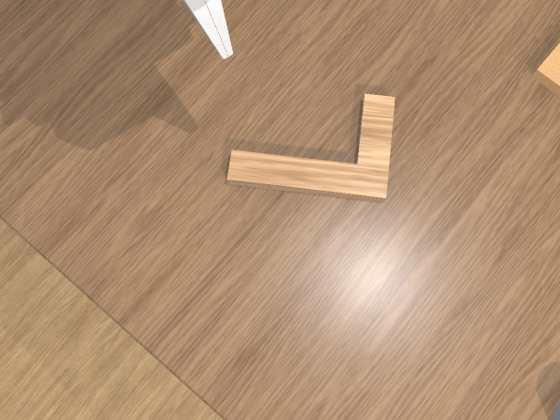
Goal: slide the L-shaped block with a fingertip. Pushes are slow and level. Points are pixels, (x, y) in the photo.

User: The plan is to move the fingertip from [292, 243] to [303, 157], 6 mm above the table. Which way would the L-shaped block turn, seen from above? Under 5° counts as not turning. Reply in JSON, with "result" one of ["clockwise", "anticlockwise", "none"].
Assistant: {"result": "clockwise"}
